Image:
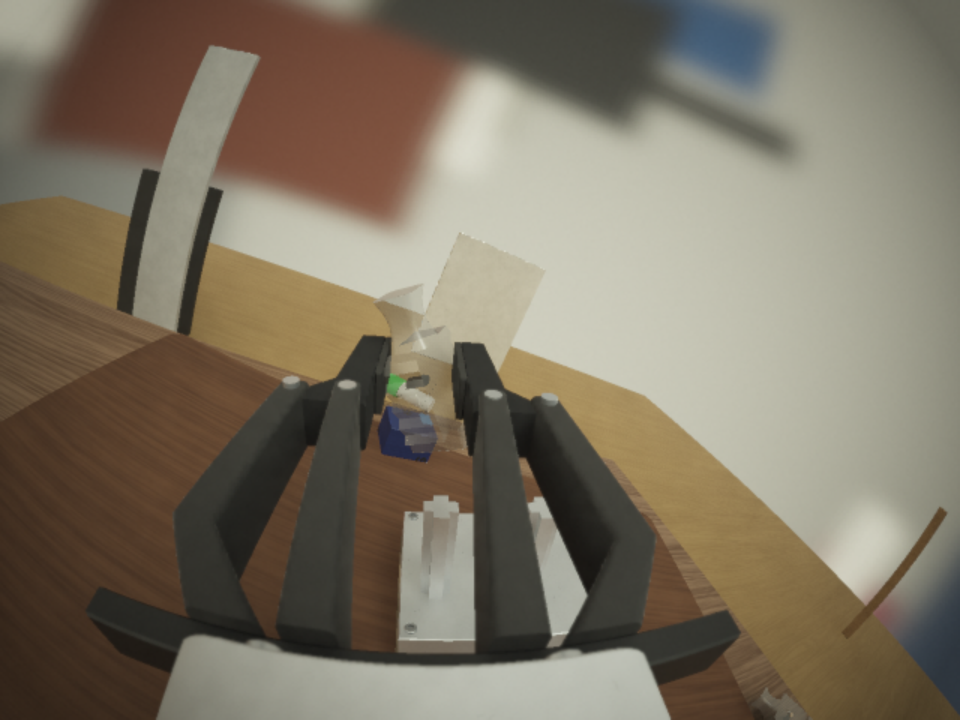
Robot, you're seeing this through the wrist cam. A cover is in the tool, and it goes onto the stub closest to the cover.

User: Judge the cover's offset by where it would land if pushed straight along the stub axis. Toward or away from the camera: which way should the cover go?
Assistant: Toward the camera
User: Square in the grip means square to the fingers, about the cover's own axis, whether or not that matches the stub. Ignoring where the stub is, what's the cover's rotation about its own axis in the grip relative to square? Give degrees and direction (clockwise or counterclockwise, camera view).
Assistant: 19° clockwise
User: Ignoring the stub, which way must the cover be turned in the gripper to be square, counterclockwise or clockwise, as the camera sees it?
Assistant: It must be turned counterclockwise in the gripper.
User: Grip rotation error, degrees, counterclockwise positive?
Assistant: -19°
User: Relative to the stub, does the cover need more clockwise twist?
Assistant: No.
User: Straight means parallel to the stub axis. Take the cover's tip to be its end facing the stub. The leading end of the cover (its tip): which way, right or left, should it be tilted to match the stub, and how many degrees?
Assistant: Left, 21°
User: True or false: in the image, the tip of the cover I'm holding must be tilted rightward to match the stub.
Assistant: False
